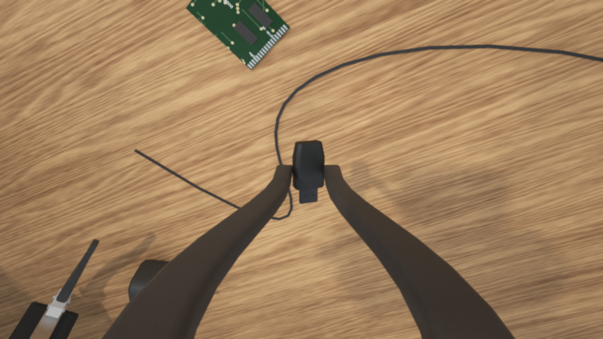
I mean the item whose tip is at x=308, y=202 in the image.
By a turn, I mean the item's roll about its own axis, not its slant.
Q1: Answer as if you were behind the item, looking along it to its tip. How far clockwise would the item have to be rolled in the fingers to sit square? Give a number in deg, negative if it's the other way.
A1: +21
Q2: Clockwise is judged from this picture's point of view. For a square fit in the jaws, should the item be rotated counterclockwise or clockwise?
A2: Clockwise
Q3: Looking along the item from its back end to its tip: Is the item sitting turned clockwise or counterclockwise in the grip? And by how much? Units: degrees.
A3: Counterclockwise, 21°
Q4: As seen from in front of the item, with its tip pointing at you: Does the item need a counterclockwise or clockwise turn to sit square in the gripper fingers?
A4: Counterclockwise
